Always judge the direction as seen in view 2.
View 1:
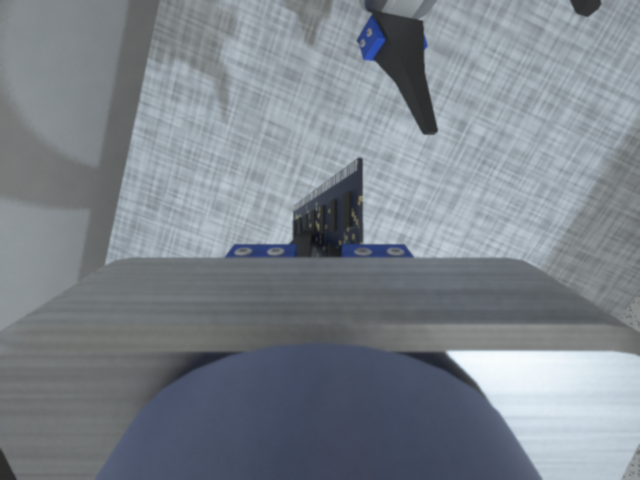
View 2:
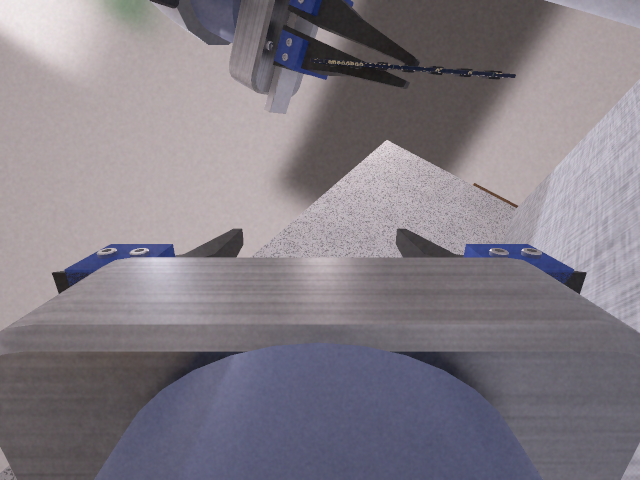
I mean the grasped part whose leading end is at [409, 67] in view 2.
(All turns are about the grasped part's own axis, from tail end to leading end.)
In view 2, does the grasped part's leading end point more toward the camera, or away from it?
Toward
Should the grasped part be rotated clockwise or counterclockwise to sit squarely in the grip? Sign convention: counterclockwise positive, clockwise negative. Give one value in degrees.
-17.5
